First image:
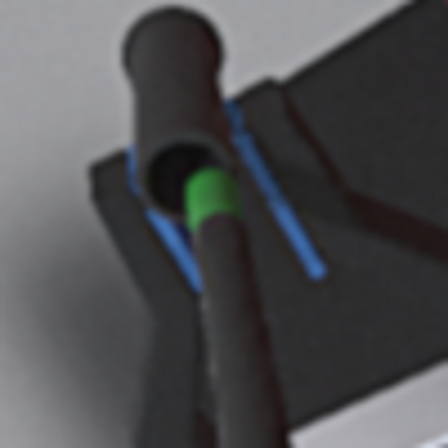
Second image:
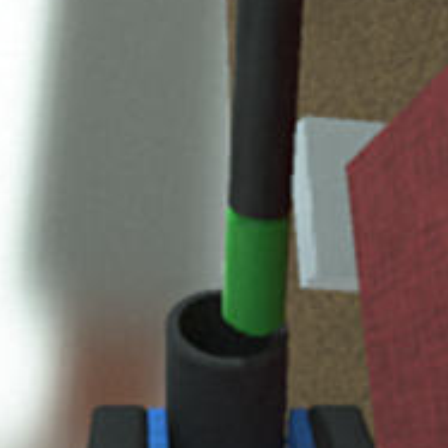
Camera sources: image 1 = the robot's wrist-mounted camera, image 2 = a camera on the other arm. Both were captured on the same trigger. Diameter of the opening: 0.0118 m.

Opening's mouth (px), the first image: [186, 178]
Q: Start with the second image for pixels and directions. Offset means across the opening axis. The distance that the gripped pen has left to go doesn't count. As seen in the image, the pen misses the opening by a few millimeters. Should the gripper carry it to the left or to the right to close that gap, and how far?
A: To the left, 3.1 mm
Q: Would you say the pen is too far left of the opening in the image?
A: No
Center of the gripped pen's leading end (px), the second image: [253, 321]
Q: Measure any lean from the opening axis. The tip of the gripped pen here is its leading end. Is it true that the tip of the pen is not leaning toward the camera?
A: No
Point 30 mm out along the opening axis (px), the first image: [197, 284]
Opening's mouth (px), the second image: [226, 324]
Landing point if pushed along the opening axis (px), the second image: [253, 339]
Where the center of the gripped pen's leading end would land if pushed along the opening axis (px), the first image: [211, 184]
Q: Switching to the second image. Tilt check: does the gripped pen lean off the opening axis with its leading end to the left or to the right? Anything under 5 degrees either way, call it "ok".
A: ok
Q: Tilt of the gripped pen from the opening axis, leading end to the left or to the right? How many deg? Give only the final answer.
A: 1 degree left
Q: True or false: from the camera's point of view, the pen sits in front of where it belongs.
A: True
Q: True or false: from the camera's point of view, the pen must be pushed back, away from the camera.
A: True
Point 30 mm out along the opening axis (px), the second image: [231, 85]
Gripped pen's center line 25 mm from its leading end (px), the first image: [227, 272]
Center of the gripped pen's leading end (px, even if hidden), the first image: [212, 192]
